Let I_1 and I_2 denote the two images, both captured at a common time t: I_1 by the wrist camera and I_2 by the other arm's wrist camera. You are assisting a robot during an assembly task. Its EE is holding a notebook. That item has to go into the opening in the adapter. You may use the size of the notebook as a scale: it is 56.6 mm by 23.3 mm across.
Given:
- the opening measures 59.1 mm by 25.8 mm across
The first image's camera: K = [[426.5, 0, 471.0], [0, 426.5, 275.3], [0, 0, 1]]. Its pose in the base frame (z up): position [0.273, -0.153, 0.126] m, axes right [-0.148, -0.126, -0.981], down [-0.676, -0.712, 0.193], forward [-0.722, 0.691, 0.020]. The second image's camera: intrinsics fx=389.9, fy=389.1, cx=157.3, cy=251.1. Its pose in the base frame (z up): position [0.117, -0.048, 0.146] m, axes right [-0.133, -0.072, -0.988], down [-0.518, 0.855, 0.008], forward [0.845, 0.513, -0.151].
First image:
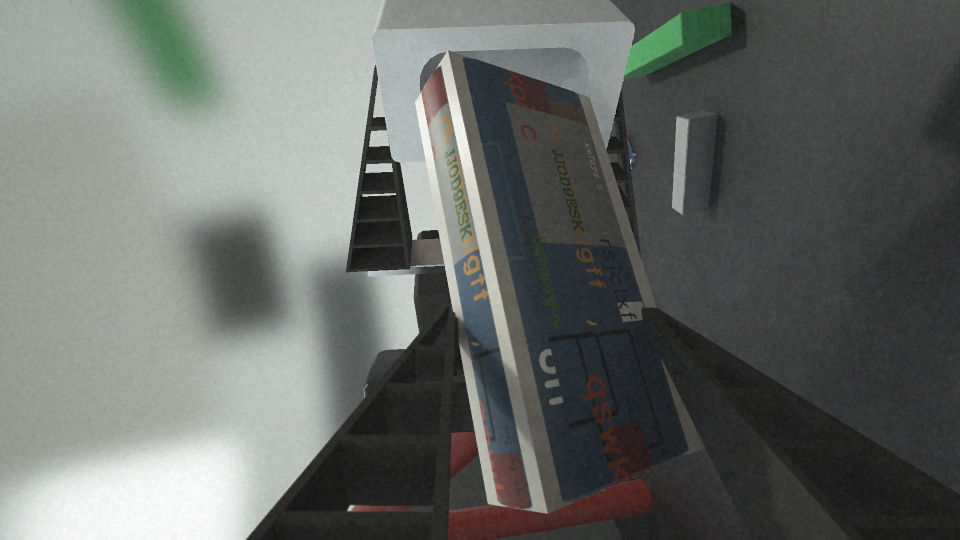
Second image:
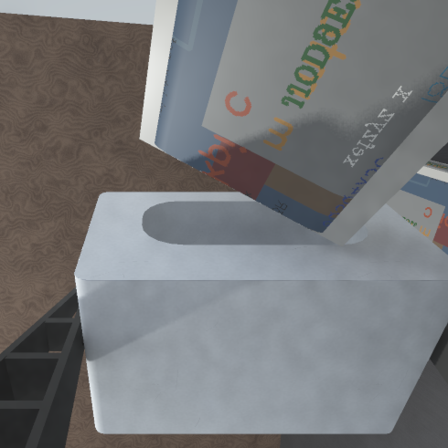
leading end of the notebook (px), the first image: (505, 99)
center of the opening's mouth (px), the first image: (504, 88)
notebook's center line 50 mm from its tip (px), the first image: (541, 241)
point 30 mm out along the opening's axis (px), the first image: (514, 130)
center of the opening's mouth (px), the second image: (251, 220)
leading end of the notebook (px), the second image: (250, 163)
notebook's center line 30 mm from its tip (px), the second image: (303, 53)
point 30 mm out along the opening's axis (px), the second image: (267, 104)
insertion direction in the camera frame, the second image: [0.00, 0.85, 0.52]
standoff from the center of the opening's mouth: 14.9 mm
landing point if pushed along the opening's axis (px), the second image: (244, 215)
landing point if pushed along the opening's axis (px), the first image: (500, 80)
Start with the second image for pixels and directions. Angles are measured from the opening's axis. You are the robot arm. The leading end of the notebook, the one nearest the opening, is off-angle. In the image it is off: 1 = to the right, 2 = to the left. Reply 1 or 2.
2
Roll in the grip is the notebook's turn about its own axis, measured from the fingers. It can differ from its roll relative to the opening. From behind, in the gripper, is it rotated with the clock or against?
with
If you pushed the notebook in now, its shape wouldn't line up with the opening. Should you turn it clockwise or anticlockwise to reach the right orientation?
Turn it anticlockwise.
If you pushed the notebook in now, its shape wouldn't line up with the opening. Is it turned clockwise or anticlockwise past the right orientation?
It's turned clockwise past it.
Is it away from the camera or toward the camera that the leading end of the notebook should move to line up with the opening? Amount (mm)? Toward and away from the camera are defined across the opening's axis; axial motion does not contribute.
toward, 2.5 mm
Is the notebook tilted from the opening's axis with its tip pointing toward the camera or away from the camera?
away
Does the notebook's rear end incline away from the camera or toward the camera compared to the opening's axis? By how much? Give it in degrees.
toward, 24.6 deg
